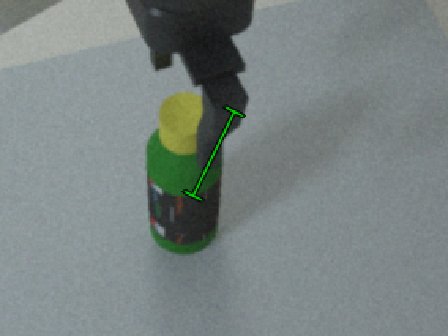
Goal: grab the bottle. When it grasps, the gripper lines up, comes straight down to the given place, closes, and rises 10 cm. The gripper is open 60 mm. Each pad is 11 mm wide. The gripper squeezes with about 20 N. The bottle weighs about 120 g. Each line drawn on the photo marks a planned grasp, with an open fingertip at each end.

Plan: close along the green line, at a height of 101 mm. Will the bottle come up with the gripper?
No.
